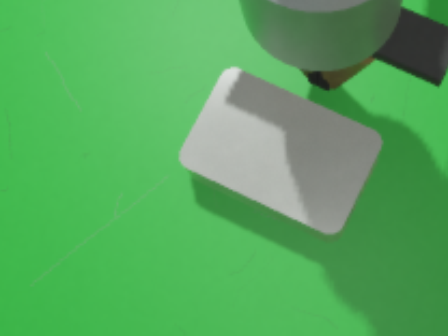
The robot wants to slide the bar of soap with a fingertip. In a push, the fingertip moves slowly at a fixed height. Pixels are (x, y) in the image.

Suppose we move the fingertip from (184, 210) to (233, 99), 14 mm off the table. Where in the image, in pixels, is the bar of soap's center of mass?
(282, 155)

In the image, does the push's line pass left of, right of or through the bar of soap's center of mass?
Left of it

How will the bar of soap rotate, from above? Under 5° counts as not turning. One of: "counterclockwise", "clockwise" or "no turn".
clockwise
